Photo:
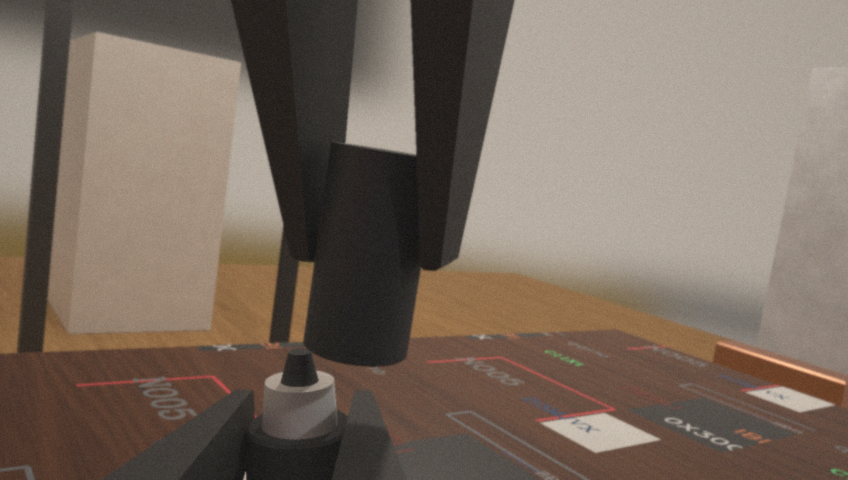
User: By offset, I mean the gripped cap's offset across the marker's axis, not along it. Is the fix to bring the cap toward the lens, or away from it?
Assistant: Away from the lens, 10.2 mm.

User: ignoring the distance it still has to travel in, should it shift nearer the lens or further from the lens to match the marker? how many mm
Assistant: further from the lens, 10.2 mm

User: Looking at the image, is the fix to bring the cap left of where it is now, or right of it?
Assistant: The fix is to bring it left.

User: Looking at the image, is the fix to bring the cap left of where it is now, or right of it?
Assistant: The fix is to bring it left.

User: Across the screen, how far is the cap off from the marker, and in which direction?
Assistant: 10.1 mm to the right

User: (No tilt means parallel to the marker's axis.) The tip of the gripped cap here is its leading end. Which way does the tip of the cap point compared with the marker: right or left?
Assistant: Left

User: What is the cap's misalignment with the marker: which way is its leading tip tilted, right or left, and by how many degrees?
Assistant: Left, 8 degrees
